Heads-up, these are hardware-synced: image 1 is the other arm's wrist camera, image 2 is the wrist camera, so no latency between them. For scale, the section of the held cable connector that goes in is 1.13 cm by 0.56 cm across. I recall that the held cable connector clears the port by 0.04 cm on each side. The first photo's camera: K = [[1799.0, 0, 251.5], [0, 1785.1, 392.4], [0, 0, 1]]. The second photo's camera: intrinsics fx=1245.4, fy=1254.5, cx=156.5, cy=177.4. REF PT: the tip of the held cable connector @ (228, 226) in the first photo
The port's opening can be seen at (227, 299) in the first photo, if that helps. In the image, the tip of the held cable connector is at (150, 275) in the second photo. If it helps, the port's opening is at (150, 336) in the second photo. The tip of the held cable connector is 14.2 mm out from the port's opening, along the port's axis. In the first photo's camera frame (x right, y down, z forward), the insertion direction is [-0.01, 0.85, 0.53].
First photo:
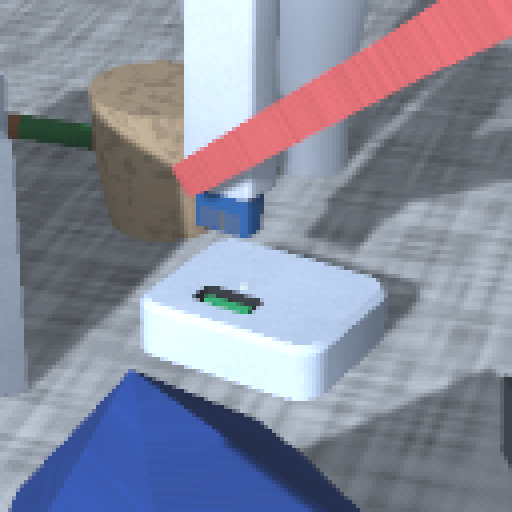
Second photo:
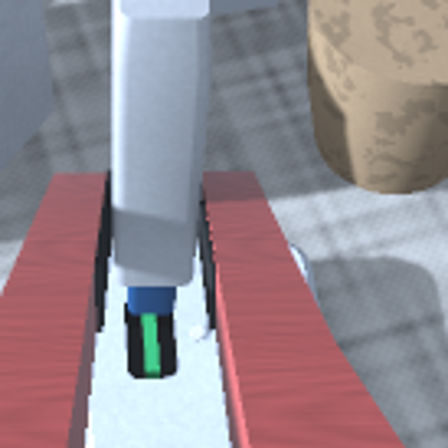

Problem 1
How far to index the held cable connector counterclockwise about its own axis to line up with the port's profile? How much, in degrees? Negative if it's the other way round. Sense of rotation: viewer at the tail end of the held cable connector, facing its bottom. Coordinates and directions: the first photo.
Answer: 3.0
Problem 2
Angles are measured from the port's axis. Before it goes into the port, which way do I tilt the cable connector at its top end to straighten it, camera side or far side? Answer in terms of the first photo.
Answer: Camera side
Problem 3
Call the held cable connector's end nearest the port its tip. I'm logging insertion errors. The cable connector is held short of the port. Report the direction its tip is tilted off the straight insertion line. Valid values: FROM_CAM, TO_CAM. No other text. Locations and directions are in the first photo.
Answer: TO_CAM
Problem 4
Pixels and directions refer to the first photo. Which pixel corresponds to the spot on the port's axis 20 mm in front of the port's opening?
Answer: (228, 196)
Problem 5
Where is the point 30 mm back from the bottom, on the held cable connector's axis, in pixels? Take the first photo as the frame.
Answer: (230, 60)
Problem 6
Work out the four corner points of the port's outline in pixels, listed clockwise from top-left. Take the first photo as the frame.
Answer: (189, 297), (208, 283), (266, 300), (248, 315)
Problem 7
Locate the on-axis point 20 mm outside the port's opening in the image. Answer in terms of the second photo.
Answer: (148, 247)
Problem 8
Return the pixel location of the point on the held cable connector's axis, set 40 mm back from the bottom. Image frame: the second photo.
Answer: (161, 32)
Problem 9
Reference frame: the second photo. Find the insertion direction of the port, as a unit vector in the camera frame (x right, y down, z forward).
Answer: [0.01, 0.61, 0.79]
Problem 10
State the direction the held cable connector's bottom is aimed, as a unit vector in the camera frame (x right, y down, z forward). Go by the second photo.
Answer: [-0.03, 0.62, 0.78]
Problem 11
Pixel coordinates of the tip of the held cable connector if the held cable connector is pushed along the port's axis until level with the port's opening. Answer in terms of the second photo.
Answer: (152, 336)
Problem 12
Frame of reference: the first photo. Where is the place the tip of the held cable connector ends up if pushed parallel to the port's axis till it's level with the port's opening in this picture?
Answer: (228, 298)
